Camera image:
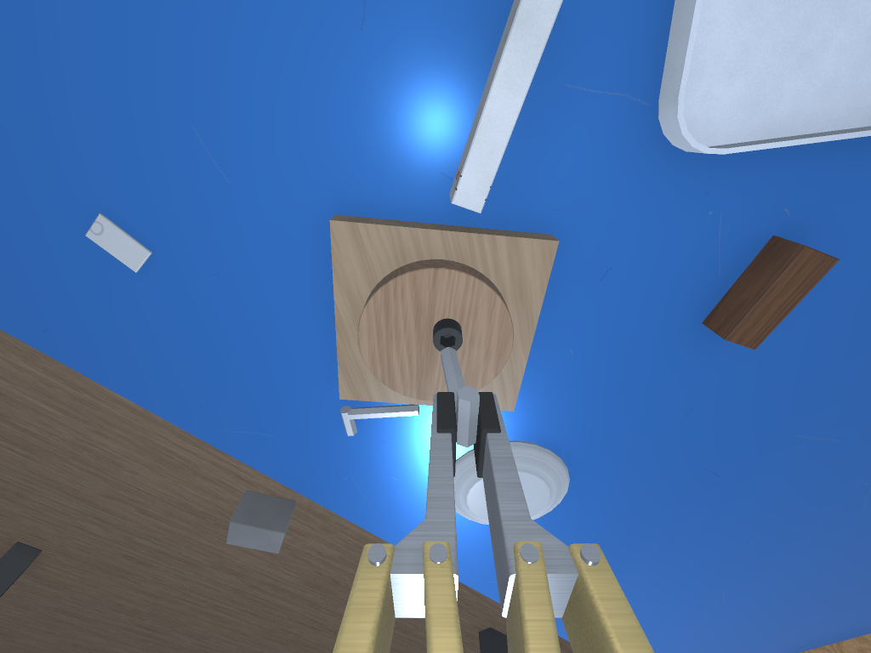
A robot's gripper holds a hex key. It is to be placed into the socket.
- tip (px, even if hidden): [447, 353]
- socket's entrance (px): [447, 340]
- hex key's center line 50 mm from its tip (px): [463, 421]
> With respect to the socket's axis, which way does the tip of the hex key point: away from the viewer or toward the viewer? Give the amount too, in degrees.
toward, 1°
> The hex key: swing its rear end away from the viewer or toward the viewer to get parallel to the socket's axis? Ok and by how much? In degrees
toward, 1°
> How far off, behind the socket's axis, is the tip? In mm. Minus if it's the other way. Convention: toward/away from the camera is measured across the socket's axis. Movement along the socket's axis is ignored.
0.9
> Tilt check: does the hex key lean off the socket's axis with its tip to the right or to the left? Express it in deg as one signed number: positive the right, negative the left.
-6
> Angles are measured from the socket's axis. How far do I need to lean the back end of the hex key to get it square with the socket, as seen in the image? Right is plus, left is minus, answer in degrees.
-6°
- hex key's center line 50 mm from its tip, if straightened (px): [451, 421]
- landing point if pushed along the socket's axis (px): [447, 342]
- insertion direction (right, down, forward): [0.00, -0.49, 0.87]
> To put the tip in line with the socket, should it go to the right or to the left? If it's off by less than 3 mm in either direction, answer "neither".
neither
